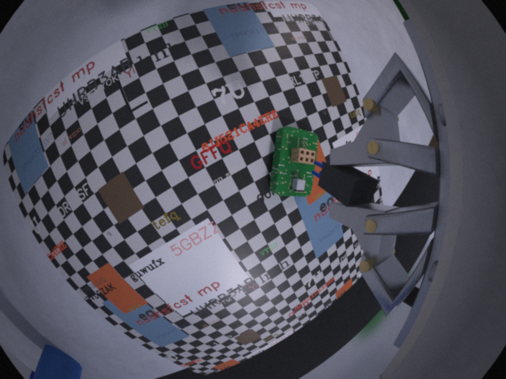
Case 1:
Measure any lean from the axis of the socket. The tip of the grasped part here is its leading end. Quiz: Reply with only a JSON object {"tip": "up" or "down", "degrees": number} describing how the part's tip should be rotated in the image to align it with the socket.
{"tip": "down", "degrees": 14}
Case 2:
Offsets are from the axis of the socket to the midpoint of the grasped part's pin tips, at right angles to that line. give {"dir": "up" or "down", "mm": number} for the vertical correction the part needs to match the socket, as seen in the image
{"dir": "up", "mm": 6}
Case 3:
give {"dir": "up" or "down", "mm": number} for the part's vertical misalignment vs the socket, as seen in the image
{"dir": "down", "mm": 6}
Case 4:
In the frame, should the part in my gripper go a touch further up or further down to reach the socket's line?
up
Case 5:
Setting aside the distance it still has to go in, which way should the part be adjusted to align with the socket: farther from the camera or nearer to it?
Farther
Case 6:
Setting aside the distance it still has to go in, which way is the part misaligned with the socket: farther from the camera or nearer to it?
Nearer
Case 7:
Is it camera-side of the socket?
Yes.
